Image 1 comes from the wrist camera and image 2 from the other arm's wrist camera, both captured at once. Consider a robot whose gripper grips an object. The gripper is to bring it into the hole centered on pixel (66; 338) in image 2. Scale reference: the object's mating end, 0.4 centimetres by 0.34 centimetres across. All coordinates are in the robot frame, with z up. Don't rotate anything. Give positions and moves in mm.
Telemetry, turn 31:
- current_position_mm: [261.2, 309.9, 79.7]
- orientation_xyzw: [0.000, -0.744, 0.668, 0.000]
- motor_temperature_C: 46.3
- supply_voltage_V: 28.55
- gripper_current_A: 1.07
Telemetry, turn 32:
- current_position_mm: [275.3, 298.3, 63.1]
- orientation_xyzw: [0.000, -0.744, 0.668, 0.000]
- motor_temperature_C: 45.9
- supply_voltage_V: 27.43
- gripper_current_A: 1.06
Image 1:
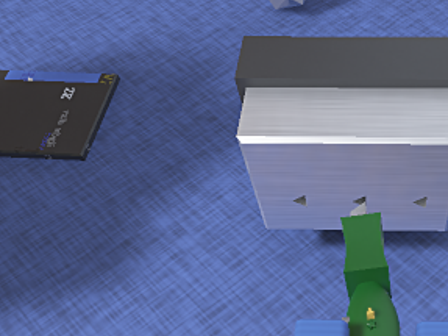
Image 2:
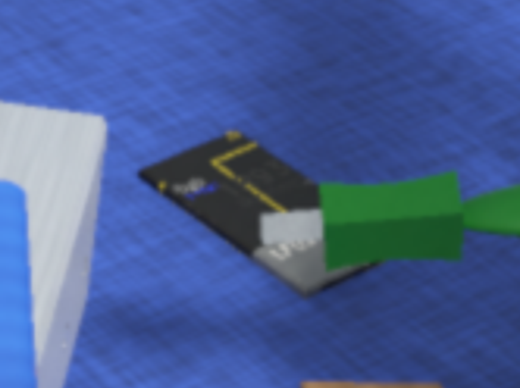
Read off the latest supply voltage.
27.43 V
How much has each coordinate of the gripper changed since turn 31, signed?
[14.1, -11.6, -16.6]
